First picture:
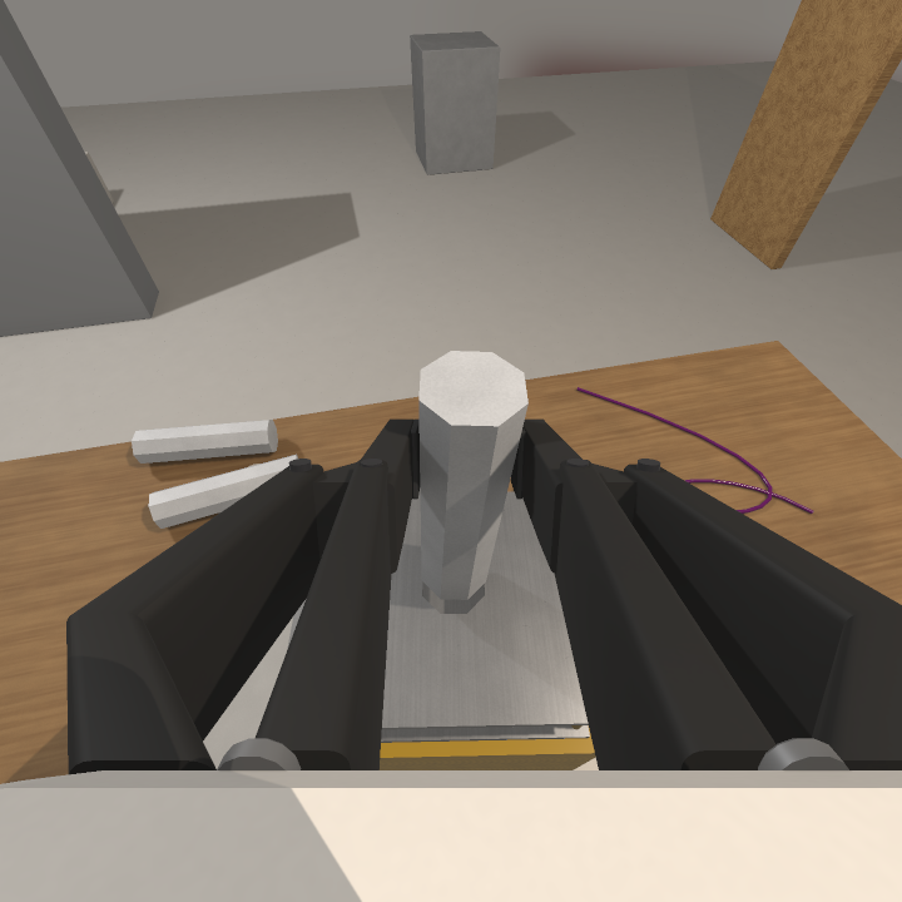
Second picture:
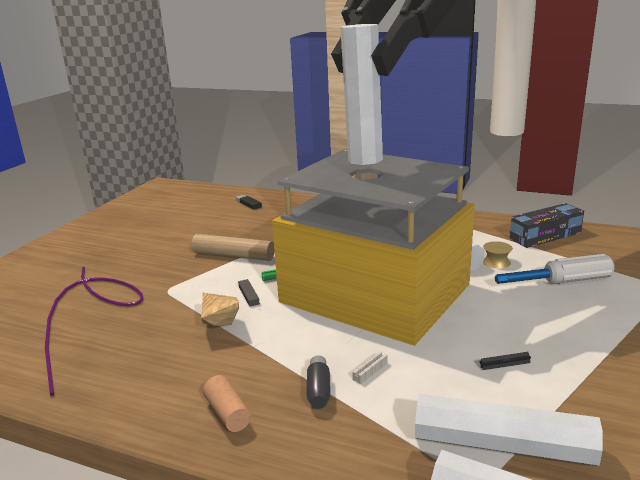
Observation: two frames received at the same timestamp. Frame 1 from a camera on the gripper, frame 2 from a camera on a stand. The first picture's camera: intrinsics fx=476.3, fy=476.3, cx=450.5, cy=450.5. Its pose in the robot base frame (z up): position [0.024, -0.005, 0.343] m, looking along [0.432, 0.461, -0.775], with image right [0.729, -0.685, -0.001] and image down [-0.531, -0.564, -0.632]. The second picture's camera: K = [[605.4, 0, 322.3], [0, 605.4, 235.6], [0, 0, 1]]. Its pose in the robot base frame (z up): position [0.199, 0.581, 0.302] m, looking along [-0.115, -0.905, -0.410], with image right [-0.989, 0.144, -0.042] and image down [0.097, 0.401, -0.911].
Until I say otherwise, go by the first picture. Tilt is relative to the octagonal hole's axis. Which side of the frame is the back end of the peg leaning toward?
Right

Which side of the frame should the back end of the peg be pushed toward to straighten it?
Left

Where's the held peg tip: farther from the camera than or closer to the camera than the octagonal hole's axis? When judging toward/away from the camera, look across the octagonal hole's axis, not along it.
Farther

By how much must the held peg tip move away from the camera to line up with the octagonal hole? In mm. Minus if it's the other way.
-1.1
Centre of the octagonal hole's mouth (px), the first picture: (453, 583)
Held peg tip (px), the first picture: (453, 568)
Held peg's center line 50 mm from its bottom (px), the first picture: (459, 511)
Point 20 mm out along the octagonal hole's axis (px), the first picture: (453, 564)
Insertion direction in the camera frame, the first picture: [0.00, 0.63, 0.78]
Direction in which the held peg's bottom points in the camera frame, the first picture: [-0.04, 0.63, 0.78]
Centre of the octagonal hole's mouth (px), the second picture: (366, 174)
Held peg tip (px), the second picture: (365, 160)
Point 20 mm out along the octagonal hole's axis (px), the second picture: (366, 152)
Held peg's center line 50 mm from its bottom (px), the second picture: (362, 104)
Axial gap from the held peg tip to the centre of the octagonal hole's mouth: 13.5 mm
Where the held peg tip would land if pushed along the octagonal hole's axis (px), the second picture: (365, 174)
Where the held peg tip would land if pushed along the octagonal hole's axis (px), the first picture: (453, 581)
